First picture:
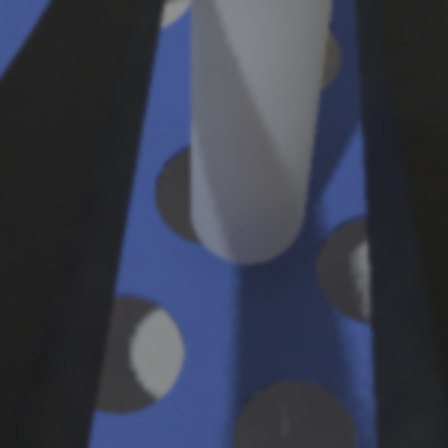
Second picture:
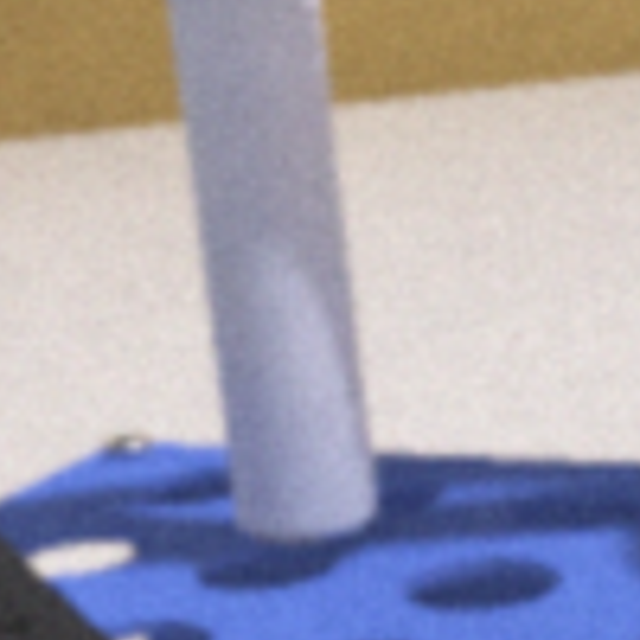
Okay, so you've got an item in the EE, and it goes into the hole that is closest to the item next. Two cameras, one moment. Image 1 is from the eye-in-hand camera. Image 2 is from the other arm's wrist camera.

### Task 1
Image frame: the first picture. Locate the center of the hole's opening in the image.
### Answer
(211, 191)

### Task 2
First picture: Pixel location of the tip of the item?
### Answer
(247, 213)

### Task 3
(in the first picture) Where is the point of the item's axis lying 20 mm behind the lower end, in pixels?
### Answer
(252, 142)

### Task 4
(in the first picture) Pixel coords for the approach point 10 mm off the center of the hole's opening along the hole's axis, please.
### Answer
(212, 157)

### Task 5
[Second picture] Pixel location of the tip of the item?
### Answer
(307, 522)

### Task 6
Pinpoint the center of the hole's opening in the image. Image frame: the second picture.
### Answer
(265, 566)

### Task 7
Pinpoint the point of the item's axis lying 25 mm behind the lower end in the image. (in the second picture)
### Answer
(278, 285)

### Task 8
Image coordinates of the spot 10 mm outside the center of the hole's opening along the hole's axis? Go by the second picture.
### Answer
(253, 472)

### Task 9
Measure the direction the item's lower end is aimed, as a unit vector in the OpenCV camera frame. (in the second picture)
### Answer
[0.15, 0.97, 0.21]

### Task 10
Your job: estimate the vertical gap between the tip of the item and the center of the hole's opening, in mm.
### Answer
2.8

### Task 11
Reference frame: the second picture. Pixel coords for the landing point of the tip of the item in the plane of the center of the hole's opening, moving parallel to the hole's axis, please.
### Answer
(311, 548)

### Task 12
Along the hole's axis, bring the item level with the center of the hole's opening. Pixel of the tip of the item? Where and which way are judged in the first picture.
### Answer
(246, 222)

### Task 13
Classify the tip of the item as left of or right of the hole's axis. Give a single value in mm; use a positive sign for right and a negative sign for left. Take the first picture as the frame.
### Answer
4.8

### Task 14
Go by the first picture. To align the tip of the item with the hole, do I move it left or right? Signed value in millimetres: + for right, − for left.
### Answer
-4.8

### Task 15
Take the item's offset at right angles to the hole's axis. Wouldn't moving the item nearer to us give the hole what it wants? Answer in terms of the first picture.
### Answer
No

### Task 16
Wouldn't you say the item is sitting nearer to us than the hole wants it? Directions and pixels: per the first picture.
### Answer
Yes
